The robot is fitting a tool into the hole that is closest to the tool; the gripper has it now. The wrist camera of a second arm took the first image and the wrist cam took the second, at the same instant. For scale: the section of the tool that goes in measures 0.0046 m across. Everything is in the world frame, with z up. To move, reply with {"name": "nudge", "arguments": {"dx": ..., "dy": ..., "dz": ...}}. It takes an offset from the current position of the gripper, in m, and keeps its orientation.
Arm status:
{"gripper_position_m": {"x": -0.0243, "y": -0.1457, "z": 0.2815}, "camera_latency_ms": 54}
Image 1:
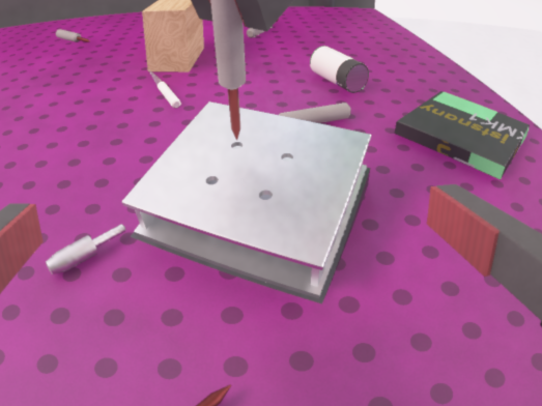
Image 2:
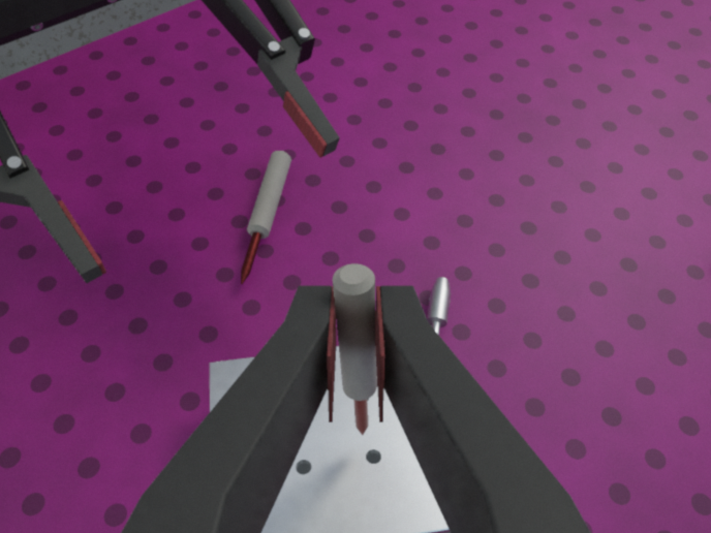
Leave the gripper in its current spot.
{"name": "nudge", "arguments": {"dx": 0.0000, "dy": 0.0000, "dz": 0.0000}}
